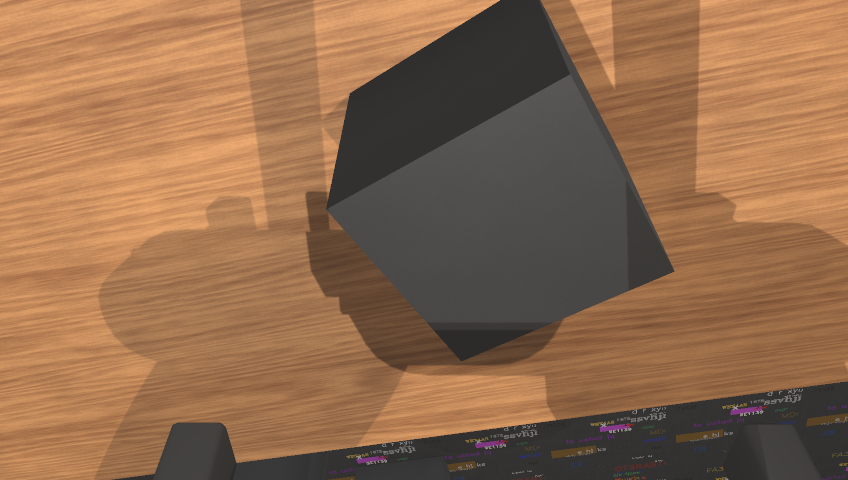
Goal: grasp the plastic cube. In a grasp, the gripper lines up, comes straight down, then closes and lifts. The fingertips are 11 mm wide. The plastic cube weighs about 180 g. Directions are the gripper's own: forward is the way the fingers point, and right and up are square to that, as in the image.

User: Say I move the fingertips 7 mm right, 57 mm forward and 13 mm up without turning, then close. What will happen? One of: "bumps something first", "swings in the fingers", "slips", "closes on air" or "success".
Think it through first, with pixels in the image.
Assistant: Open fingertips: (306, 213) and (689, 214)
Their height above the table: 45 mm
Way in: clear.
The fingers overlap it by 13 mm from their tips.
Width at the pads: 75 mm
Once gripped, the pads press on it about 25° from head-on.
Weight: about 180 g
Center of mass: (495, 173), 2 mm horizontally from the middle of where it's gripped
The pads can hold that.
Answer: success

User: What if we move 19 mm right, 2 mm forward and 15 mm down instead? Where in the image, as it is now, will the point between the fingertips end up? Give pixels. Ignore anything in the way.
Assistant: (567, 479)

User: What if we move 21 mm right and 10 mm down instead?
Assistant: (583, 474)

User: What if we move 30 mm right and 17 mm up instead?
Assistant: (657, 387)

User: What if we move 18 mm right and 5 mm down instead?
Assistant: (570, 460)

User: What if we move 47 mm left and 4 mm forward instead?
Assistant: (237, 426)

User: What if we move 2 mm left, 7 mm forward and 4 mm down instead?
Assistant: (469, 426)
